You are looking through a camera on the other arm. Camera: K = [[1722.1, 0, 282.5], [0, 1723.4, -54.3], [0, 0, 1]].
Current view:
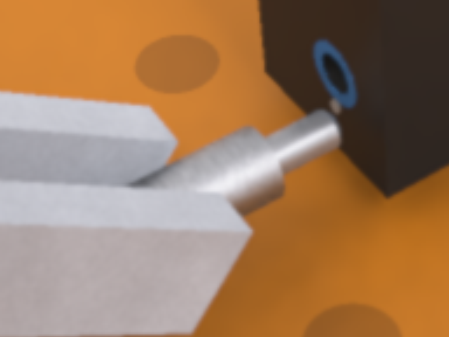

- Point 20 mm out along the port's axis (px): x=205, y=139
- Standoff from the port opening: 2.9 mm
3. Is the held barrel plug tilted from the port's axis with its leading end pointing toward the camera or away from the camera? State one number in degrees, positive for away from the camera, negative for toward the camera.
0
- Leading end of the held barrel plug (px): x=333, y=126
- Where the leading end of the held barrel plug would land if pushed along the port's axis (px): x=351, y=116
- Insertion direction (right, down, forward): [0.84, -0.39, 0.39]
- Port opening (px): x=335, y=73
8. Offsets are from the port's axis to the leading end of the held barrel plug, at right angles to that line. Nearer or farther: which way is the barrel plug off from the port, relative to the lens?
Farther
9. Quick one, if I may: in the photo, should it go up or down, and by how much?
Up, 6.0 mm
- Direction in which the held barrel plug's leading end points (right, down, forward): [0.84, -0.38, 0.39]
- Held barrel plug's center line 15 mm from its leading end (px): x=236, y=175
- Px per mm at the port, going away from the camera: 2.9
